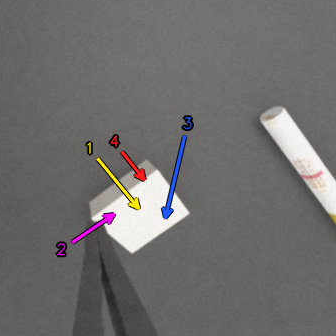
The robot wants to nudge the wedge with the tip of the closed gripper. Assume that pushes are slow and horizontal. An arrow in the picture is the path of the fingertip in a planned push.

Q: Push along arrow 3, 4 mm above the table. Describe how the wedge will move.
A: It slides, and turns clockwise by about 30° (seen from above).
